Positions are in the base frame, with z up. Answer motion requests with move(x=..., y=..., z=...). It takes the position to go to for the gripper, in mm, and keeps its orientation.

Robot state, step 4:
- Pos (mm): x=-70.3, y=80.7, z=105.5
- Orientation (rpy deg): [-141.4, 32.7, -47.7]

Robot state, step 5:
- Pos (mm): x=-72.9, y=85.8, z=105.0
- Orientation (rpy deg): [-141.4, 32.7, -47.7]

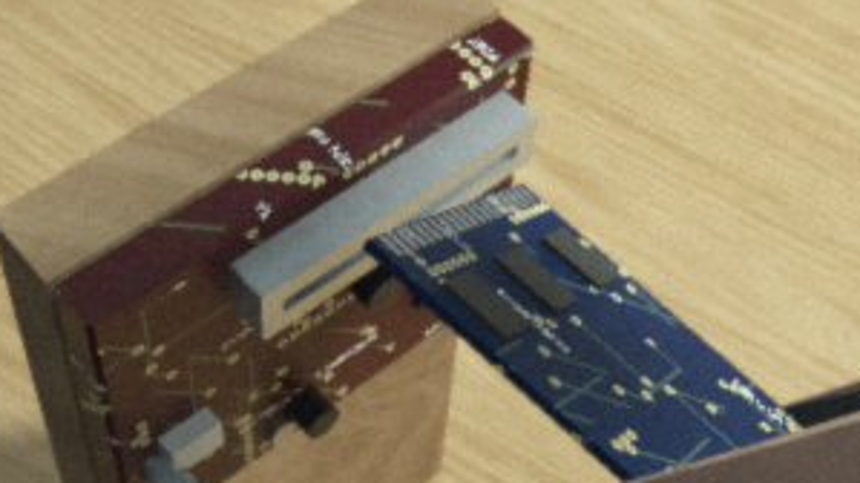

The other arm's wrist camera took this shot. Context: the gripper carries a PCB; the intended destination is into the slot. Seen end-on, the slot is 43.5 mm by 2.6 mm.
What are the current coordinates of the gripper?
x=-72.9, y=85.8, z=105.0
